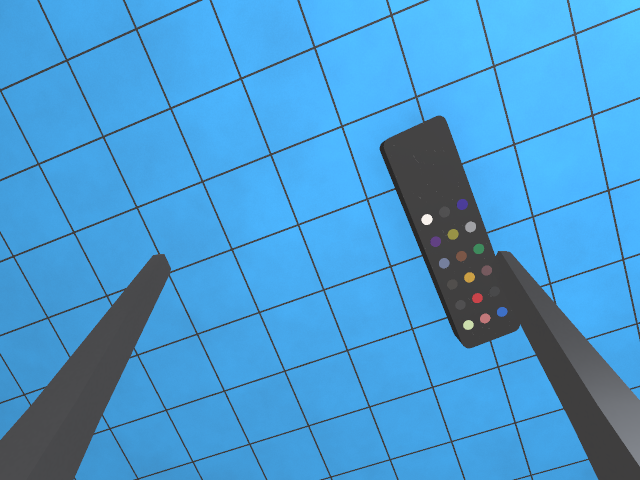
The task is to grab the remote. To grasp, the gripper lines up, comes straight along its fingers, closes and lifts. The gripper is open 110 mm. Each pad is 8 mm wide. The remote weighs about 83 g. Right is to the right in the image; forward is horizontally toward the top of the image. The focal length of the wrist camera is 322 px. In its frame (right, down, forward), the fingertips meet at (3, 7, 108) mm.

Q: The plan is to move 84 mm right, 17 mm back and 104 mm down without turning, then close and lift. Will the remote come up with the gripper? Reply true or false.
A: false
